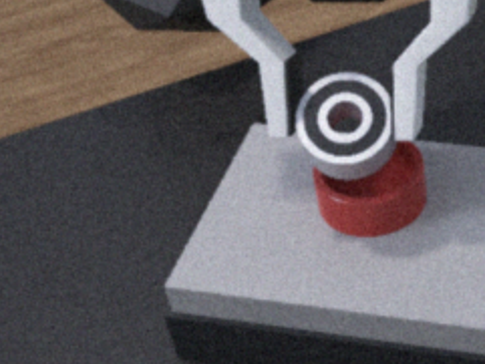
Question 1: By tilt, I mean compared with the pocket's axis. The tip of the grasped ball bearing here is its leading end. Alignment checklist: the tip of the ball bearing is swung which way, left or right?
right
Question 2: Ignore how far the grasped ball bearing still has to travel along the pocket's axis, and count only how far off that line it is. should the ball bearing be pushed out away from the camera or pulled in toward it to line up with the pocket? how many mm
pushed out away from the camera, 3.6 mm
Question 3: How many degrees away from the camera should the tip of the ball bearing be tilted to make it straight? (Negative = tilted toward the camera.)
-29°
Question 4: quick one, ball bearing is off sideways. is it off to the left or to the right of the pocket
to the left
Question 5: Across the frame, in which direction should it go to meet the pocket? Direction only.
right
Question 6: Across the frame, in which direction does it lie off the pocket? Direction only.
left
